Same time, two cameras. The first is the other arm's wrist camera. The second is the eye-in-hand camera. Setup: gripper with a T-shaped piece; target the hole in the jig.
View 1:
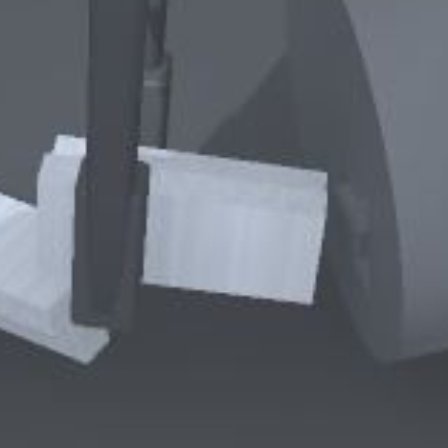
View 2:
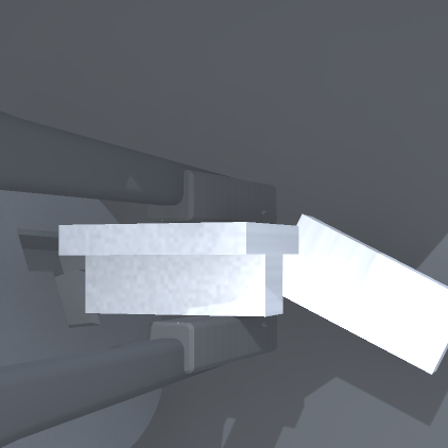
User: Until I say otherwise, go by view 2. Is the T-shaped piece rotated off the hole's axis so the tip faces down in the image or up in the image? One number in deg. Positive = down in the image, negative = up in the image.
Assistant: -16
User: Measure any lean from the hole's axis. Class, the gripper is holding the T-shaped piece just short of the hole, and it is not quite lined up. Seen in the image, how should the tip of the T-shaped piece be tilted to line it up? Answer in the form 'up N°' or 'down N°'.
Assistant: down 16°
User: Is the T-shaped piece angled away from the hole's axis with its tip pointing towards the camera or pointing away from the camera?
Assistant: Away
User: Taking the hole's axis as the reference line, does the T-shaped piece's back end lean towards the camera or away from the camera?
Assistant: Towards
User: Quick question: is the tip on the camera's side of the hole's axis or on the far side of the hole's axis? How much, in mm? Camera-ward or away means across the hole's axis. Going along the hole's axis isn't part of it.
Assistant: Far side, 2 mm
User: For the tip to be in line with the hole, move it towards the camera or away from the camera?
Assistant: Towards
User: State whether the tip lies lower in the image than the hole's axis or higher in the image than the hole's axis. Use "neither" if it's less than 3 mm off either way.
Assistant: neither
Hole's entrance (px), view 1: (349, 206)
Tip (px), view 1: (321, 223)
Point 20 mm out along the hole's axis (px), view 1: (202, 236)
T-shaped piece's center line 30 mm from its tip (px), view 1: (93, 192)
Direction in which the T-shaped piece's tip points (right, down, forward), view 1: [0.97, 0.13, 0.18]
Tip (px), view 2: (97, 269)
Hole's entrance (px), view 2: (71, 279)
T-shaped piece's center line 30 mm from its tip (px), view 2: (243, 269)
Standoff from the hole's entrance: 4 mm
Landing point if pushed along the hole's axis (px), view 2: (77, 276)
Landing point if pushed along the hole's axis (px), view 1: (351, 217)
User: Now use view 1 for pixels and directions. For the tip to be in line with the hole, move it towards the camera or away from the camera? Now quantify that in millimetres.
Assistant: Towards, 1 mm
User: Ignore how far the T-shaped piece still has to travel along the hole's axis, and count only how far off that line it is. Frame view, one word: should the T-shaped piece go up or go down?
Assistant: up
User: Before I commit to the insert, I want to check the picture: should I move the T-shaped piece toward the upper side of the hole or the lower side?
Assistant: Move it toward the upper side in the picture.
